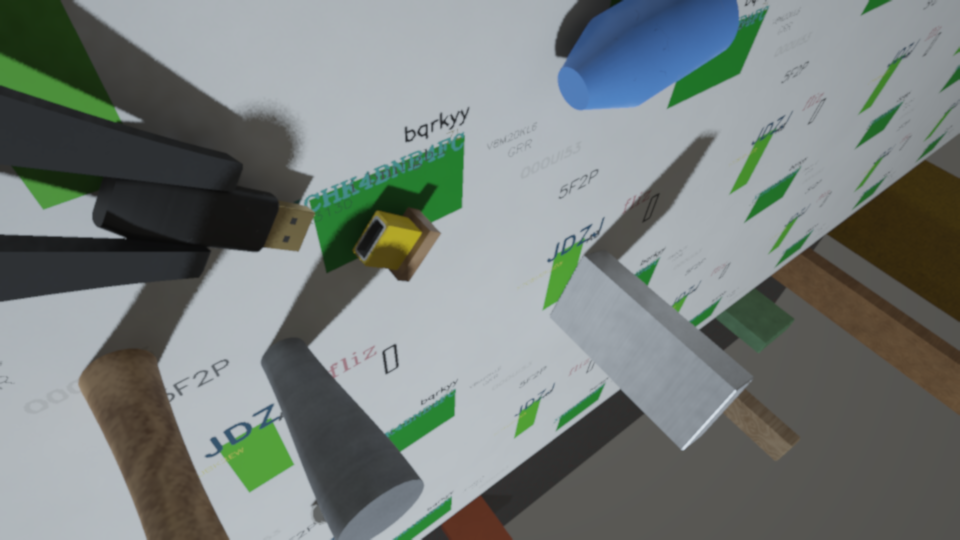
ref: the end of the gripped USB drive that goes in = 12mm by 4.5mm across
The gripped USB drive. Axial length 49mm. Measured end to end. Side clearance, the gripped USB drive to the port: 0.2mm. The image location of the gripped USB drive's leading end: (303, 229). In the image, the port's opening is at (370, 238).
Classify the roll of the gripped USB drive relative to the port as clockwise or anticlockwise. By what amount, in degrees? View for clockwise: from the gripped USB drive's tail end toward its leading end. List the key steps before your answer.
Across its leading end, its midline runs from (295, 248) to (311, 209)
Matched to the port, that would run from (293, 246) to (313, 211)
So it's rolled about 10° anticlockwise
Final answer: anticlockwise, 10°

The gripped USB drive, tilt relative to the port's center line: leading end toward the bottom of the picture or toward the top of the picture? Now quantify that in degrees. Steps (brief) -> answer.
Leading end at (303, 229)
30 mm back along its center line: (195, 212)
If it were straight, that would be at (194, 210)
The difference has a component of 1.3 px toward the bottom of the picture
At about 4.39 px/mm, that's 1.3 / 4.39 = 0.3 mm
Its tail end leans asin(0.3 / 30) = 1° that way, so its leading end points toward the top of the picture
Final answer: up, 1°

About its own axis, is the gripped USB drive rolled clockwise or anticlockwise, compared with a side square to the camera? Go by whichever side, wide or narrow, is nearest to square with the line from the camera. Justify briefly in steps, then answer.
Across its leading end, its midline runs from (295, 248) to (311, 209)
Square to the camera, that would run from (299, 251) to (306, 207)
So it's rolled about 21° clockwise
Final answer: clockwise
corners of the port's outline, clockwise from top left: (376, 217), (384, 226), (364, 259), (356, 249)
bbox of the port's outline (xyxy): [356, 217, 384, 259]
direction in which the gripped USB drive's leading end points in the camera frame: [0.56, 0.07, 0.82]
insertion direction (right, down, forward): [0.58, 0.08, 0.81]
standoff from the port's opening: 25.1 mm
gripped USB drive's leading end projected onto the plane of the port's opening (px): (371, 240)
